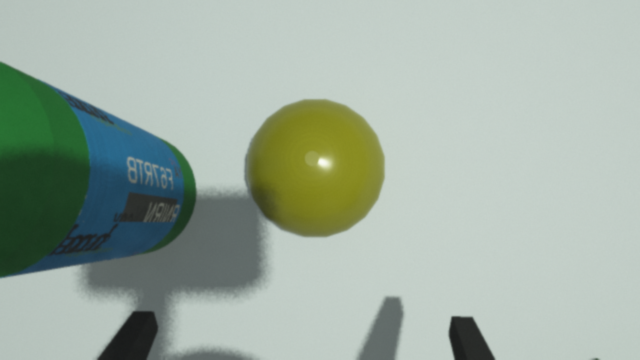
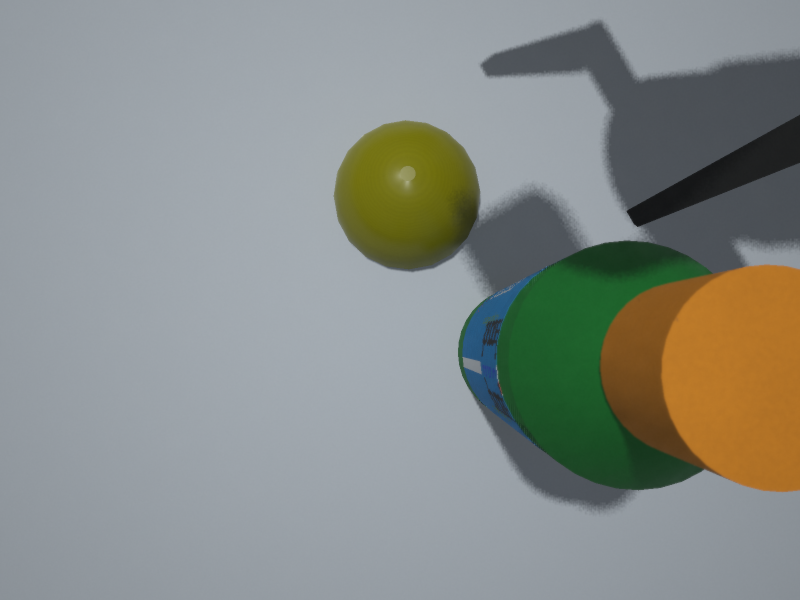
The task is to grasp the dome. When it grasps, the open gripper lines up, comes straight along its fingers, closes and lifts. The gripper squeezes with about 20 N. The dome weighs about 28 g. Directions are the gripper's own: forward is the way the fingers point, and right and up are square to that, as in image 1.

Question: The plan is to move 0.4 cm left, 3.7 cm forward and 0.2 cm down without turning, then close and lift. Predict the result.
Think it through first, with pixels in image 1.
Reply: Open fingertips: (182, 248) and (415, 250)
Their height above the table: 1.3 cm
Way in: clear.
Between the pads: nothing. They close 0.5 cm short of it.
Answer: The fingers miss it, and close on air.

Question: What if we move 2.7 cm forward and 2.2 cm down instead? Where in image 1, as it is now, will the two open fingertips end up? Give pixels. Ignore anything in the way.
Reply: (193, 306) and (425, 309)

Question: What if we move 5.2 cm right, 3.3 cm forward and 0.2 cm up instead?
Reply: (331, 246) and (579, 248)

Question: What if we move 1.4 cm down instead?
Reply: (164, 350) and (443, 355)
